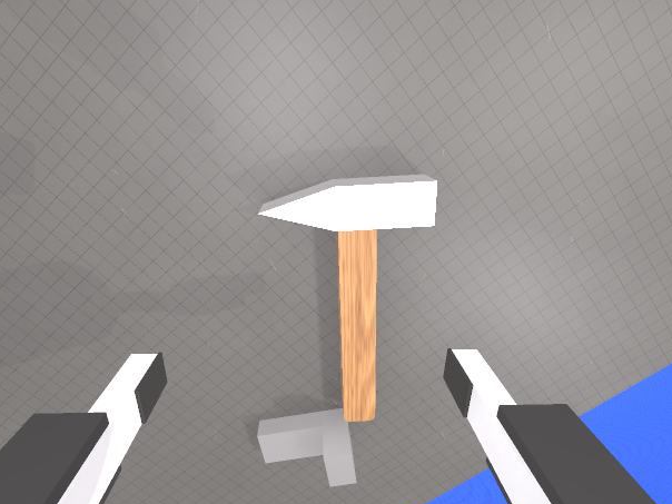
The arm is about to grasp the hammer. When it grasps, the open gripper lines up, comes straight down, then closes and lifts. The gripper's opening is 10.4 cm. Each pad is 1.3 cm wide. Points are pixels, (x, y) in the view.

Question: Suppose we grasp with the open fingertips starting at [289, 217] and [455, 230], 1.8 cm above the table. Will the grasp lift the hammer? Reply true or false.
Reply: false
